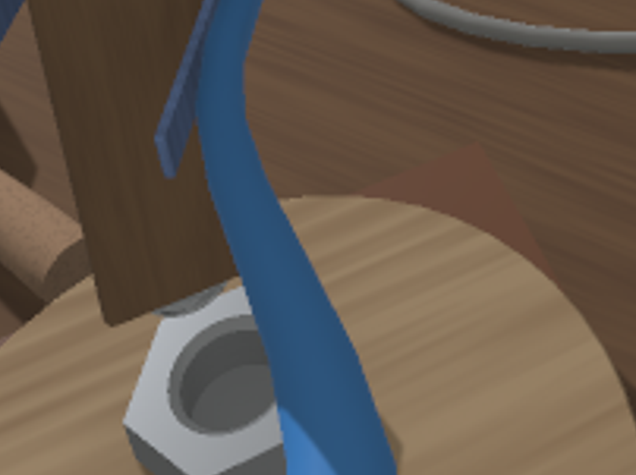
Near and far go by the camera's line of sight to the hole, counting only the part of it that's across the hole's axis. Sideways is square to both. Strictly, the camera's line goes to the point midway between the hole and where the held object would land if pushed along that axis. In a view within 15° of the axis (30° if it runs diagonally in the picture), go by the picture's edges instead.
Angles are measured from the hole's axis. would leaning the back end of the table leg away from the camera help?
yes
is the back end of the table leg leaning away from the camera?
no
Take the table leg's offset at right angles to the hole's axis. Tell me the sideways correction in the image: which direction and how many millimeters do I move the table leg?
Right, 3.0 mm
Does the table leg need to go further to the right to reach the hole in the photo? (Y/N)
Y
